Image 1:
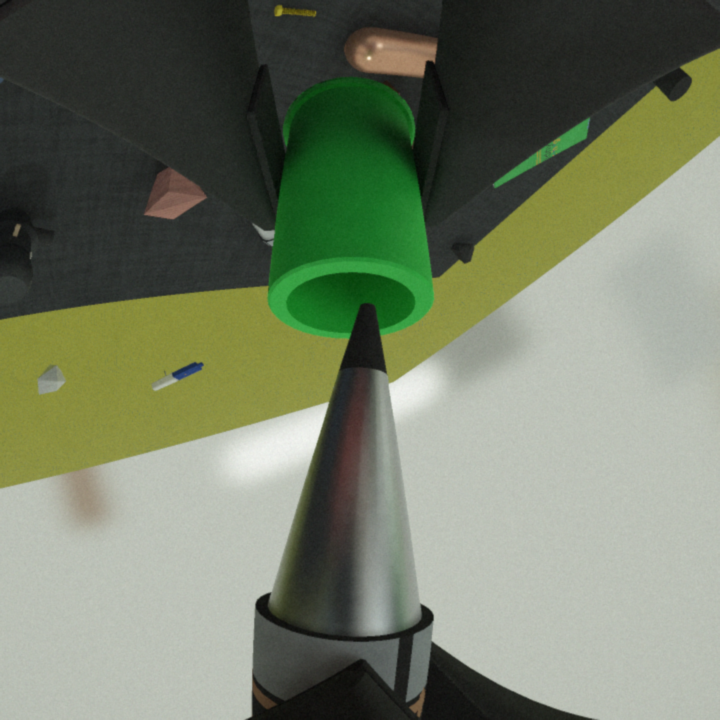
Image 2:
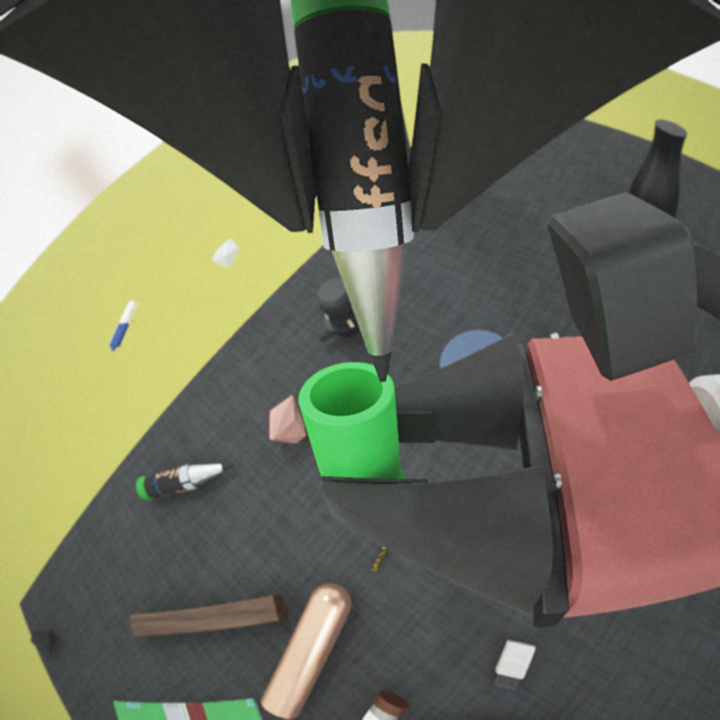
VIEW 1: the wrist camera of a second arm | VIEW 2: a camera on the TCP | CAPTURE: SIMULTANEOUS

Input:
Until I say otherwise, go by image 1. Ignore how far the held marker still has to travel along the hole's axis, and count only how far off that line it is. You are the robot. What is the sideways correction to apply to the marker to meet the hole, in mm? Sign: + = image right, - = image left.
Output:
-2.3 mm
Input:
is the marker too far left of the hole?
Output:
no
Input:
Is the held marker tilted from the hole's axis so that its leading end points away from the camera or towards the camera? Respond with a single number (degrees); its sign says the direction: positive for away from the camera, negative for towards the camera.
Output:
-1
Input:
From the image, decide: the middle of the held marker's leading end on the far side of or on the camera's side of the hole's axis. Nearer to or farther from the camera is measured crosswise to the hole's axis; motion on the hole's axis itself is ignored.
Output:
camera's side
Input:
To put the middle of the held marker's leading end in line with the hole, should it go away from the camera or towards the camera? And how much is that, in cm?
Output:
1.08 cm away
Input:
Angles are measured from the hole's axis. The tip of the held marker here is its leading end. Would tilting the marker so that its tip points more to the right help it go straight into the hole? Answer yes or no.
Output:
no
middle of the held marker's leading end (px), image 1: (367, 306)
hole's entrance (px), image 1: (350, 307)
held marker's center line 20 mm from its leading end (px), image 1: (355, 474)
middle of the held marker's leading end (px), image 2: (382, 380)
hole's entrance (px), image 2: (345, 390)
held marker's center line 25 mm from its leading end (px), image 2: (373, 284)
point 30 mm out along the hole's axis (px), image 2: (327, 288)
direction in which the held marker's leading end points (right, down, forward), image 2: [0.11, 0.87, 0.49]
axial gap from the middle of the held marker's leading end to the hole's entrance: 0.56 cm
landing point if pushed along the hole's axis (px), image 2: (384, 397)
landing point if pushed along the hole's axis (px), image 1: (366, 268)
